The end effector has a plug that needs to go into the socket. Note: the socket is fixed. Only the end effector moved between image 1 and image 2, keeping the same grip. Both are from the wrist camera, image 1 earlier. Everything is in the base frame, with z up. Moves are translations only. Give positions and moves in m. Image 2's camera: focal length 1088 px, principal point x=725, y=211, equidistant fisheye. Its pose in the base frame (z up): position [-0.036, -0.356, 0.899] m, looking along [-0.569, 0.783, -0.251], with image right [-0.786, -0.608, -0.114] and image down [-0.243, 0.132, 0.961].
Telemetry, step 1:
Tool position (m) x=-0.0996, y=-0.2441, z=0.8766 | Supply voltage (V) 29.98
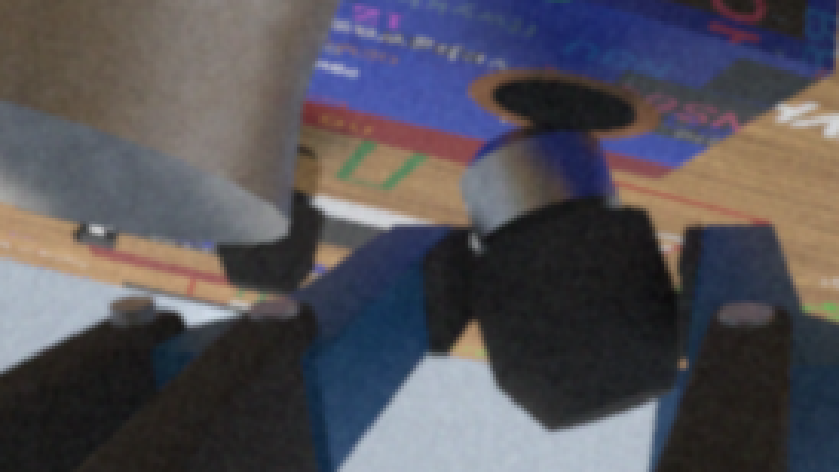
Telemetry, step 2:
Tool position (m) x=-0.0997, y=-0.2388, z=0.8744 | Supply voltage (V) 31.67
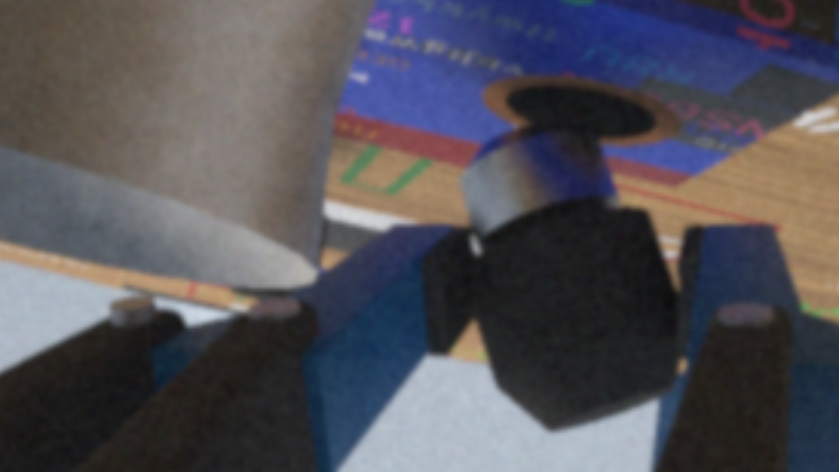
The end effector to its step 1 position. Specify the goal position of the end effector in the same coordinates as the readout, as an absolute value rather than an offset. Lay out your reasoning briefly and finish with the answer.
Now at x=-0.0997, y=-0.2388, z=0.8744
Move by x=0.0001, y=-0.0053, z=0.0022
x: -0.0997 + 0.0001 = -0.0996
y: -0.2388 - 0.0053 = -0.2441
z: 0.8744 + 0.0022 = 0.8766
Final answer: x=-0.0996, y=-0.2441, z=0.8766
